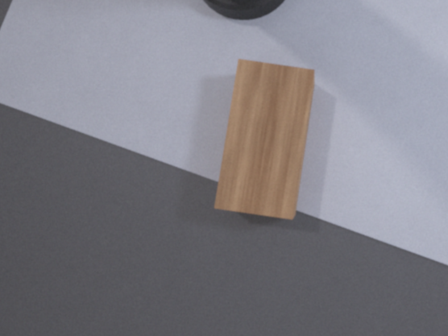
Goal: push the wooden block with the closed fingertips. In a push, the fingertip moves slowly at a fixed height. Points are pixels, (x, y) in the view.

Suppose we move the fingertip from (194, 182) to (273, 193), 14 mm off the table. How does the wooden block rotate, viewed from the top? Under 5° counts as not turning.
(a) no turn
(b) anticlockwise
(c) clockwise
b
